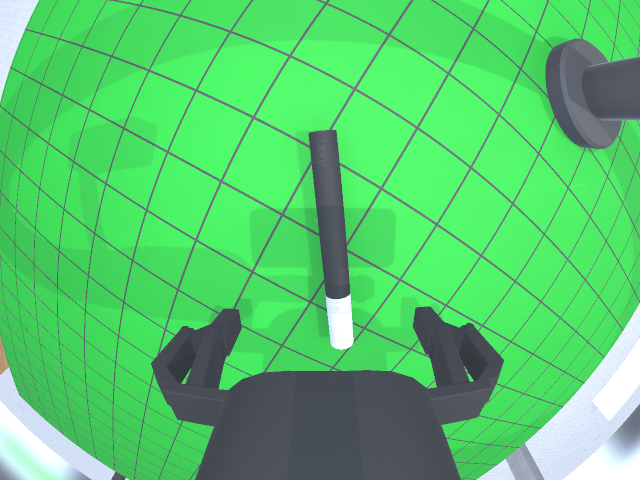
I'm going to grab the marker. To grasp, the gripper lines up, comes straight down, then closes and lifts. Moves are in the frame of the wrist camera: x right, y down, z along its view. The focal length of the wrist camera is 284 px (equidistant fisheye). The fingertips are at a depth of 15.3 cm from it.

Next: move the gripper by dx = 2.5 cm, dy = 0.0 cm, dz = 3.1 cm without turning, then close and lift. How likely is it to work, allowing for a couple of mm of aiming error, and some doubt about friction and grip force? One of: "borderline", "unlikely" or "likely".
borderline

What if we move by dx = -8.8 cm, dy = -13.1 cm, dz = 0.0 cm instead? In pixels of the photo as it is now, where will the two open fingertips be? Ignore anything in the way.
(128, 117) and (261, 94)

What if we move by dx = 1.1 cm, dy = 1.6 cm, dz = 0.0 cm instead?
(259, 346) and (428, 342)

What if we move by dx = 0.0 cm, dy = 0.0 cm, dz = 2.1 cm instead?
(249, 310) and (403, 308)
